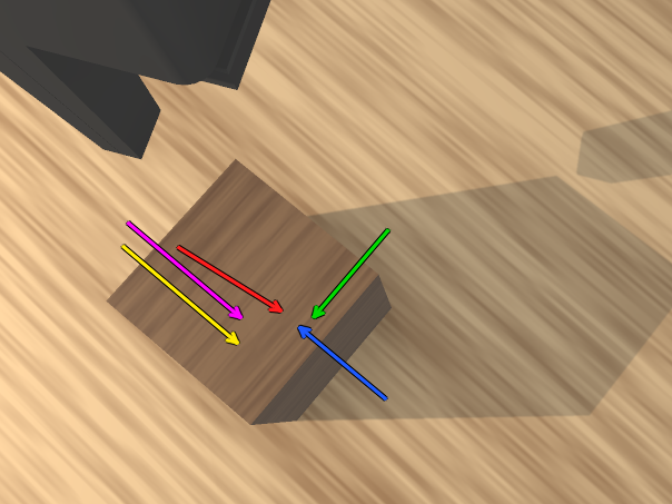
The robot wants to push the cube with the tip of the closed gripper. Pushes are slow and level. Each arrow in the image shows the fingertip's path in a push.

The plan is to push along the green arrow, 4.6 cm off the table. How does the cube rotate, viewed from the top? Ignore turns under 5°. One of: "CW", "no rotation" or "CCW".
CW
